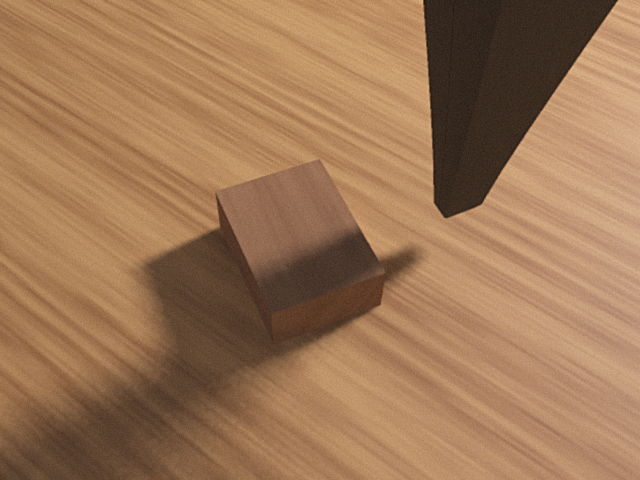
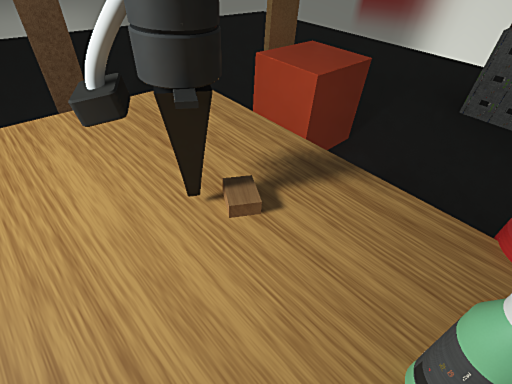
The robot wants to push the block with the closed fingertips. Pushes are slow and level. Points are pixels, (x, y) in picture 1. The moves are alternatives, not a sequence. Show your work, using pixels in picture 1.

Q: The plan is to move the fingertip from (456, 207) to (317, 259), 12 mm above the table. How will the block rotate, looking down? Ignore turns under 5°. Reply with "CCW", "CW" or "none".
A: Center of mass: (297, 247)
Looking along the push, its line passes 8 mm left of the center of mass.
Pushing on the left turns it clockwise.
Answer: CW

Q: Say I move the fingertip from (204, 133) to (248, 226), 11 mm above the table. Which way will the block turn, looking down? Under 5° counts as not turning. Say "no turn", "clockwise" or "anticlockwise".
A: Center of mass: (297, 247)
Looking along the push, its line passes 12 mm right of the center of mass.
Pushing on the right turns it counterclockwise.
Answer: anticlockwise
